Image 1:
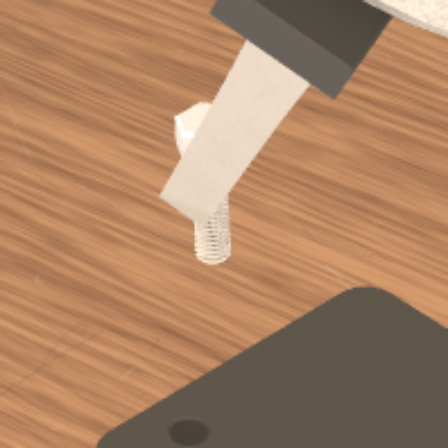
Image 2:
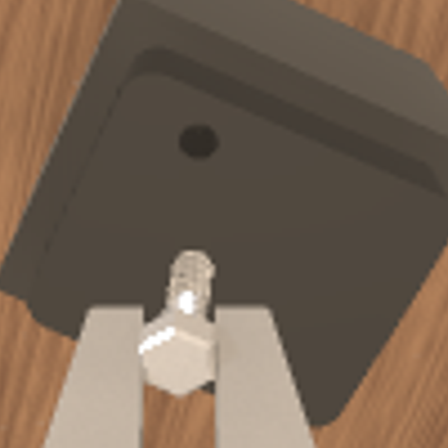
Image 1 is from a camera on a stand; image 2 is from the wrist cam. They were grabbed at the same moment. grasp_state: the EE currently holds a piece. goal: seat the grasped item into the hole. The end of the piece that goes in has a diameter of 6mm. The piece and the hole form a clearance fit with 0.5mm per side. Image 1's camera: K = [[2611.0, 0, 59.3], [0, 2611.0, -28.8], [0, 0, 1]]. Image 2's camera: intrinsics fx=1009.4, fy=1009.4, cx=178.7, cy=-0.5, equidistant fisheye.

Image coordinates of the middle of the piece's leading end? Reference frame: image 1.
(213, 253)
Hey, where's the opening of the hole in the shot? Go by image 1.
(188, 431)
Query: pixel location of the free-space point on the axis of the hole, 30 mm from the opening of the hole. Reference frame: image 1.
(187, 294)
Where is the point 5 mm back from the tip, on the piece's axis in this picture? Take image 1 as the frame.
(212, 229)
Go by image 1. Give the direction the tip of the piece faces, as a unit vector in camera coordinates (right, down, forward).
[0.07, 0.83, 0.55]
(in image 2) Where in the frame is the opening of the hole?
(198, 142)
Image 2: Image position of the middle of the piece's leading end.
(193, 267)
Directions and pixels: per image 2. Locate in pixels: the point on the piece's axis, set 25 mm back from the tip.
(178, 354)
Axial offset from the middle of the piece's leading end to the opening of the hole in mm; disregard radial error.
40.1 mm
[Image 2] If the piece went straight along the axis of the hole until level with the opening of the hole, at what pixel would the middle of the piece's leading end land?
(197, 166)
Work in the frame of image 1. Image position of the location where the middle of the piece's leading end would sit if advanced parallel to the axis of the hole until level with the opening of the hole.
(214, 438)
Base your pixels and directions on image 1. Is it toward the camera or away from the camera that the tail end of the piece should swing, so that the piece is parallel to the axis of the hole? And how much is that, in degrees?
Away, 3°
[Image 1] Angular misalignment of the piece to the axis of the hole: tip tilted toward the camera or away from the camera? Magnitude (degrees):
Away, 3°
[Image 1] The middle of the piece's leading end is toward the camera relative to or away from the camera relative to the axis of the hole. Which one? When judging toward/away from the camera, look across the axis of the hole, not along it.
Toward
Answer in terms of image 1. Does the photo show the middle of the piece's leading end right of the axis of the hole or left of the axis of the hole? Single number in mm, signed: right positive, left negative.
4.4
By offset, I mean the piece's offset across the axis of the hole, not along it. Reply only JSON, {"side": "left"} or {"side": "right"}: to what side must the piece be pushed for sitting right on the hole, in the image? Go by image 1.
{"side": "left"}
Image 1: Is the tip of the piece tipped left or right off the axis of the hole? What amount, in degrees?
Right, 2°
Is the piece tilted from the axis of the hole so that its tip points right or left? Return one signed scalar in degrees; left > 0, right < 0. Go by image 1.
-2
